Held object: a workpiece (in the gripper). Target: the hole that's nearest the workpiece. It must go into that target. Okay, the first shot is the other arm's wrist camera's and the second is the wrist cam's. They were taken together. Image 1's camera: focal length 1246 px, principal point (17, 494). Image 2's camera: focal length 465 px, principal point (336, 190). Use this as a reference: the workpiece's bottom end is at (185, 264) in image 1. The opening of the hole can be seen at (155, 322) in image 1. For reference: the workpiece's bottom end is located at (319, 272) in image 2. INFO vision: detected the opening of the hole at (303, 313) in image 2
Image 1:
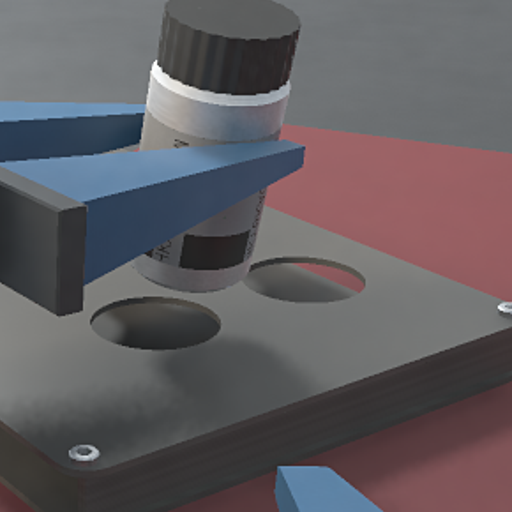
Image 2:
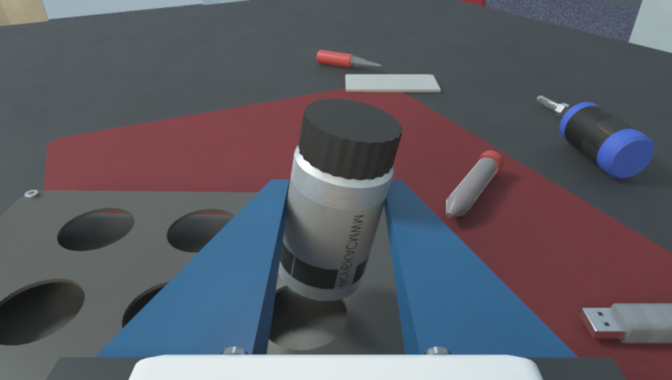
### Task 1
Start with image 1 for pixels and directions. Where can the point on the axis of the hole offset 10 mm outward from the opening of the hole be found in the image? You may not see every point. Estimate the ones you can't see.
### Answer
(156, 285)
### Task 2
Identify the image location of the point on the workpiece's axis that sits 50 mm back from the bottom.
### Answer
(223, 65)
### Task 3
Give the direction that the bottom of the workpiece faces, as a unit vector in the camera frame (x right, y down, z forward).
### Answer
[-0.08, 0.76, 0.65]
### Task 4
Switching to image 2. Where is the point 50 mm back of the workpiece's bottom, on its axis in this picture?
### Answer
(346, 152)
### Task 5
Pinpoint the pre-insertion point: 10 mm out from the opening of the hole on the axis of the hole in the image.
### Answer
(302, 294)
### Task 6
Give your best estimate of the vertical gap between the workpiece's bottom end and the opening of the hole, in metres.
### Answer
0.0168 m
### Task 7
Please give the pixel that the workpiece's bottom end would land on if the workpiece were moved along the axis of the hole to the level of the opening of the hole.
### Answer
(320, 305)
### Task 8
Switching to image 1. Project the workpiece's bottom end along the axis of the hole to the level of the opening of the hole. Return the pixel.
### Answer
(182, 326)
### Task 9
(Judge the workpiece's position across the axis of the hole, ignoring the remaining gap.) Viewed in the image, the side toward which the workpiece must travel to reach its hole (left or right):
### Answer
Left
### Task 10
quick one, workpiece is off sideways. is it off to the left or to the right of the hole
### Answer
to the right
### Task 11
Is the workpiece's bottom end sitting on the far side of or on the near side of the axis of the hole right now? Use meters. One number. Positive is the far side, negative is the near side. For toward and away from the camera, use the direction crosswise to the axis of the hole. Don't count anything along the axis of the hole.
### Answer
-0.0024
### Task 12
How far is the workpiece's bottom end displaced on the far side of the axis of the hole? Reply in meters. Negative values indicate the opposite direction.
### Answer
-0.0024
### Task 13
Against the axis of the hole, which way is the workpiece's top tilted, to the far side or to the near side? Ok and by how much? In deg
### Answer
Near side, 8°
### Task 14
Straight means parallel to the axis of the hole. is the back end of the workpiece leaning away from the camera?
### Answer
no
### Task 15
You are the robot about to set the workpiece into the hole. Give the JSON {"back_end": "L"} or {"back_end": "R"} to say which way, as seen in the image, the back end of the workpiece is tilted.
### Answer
{"back_end": "R"}
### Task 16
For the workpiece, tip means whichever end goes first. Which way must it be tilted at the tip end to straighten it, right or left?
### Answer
right
